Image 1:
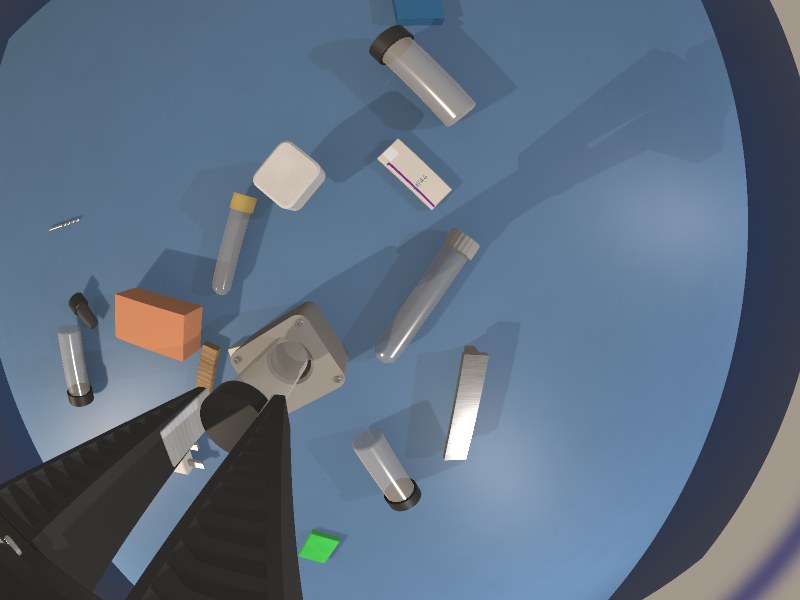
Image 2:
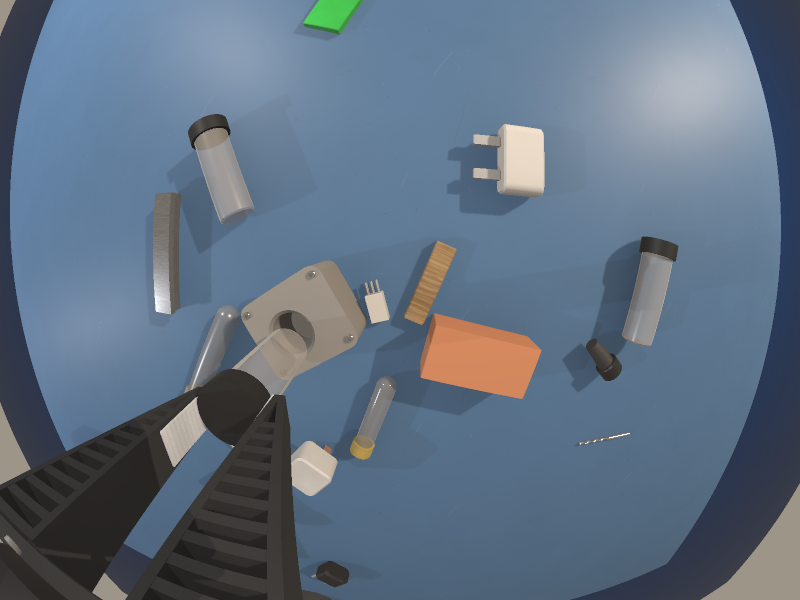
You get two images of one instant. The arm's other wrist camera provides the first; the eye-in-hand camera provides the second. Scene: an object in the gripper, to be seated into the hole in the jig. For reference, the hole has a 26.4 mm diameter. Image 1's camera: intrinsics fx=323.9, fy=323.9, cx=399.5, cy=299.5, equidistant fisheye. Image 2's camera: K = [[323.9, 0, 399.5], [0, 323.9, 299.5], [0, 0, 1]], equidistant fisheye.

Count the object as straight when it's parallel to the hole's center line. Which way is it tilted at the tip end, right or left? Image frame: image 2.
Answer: left
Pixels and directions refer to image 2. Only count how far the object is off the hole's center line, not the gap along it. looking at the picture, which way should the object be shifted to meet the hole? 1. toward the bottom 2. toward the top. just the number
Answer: 2
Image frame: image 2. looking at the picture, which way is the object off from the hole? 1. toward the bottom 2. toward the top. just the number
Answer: 1
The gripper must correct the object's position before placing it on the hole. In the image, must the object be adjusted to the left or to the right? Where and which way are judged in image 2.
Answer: To the right
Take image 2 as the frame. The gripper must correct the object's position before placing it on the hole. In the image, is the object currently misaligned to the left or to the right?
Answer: To the left
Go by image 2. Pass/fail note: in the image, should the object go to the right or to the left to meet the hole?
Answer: To the right
